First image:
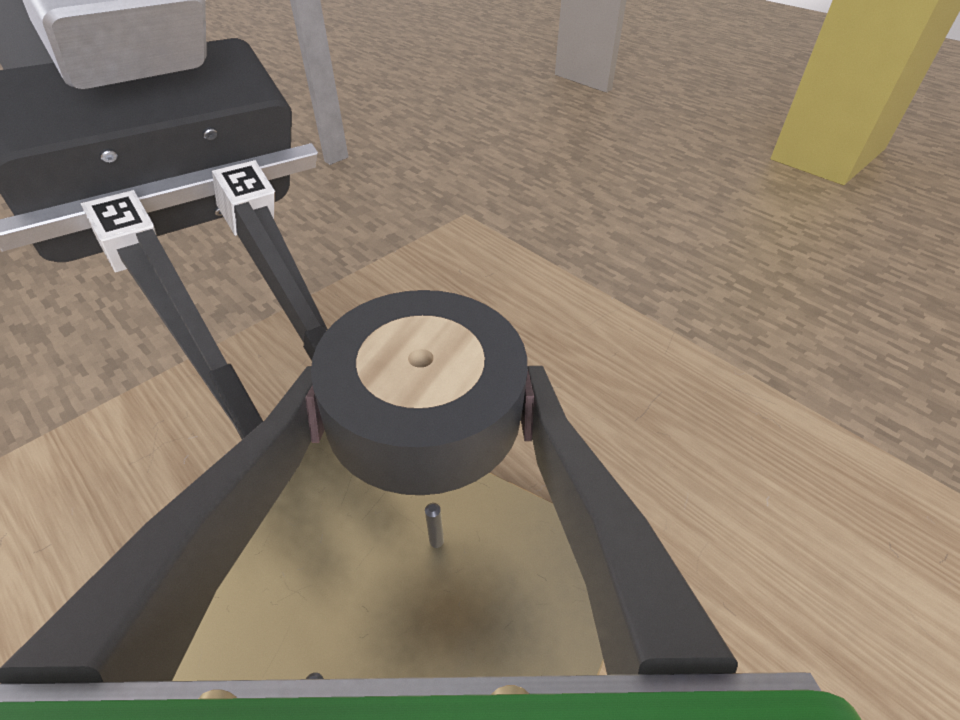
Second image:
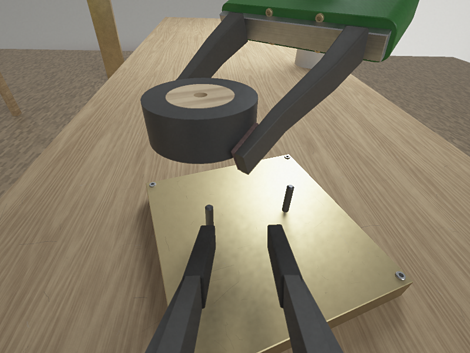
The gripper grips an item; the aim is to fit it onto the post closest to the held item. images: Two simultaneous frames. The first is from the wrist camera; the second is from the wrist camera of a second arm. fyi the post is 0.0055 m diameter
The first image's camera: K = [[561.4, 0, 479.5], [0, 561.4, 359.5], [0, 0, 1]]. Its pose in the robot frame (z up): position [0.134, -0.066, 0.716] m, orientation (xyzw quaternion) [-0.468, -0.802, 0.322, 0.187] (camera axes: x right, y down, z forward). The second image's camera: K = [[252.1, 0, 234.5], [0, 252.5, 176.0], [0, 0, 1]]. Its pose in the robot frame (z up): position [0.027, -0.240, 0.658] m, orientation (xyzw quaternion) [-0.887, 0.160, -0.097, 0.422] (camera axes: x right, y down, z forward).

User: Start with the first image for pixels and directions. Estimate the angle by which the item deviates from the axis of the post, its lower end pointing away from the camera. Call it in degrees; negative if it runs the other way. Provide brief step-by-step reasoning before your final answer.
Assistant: Lower end at (424, 411)
20 mm back along its center line: (421, 361)
If it were straight, that would be at (418, 361)
The difference has a component of 0.4 px closer to the camera
At about 2.85 px/mm, that's 0.4 / 2.85 = 0.1 mm
Its upper end leans asin(0.1 / 20) = 0° that way
Final answer: 0
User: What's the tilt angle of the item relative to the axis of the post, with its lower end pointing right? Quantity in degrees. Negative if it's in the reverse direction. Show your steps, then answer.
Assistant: Lower end at (424, 411)
20 mm back along its center line: (421, 361)
If it were straight, that would be at (418, 361)
The difference has a component of 2.8 px right
At about 3.98 px/mm, that's 2.8 / 3.98 = 0.7 mm
Its upper end leans asin(0.7 / 20) = 2° that way, so its lower end points left
Final answer: -2
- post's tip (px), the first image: (432, 508)
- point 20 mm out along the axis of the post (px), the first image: (428, 476)
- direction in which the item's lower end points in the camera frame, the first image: [-0.03, 0.69, 0.72]
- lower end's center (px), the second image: (203, 135)
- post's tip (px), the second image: (209, 206)
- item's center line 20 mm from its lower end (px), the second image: (200, 97)
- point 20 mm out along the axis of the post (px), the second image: (208, 182)
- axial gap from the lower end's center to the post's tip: 52.0 mm
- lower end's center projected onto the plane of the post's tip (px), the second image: (206, 206)
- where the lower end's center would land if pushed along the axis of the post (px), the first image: (435, 505)
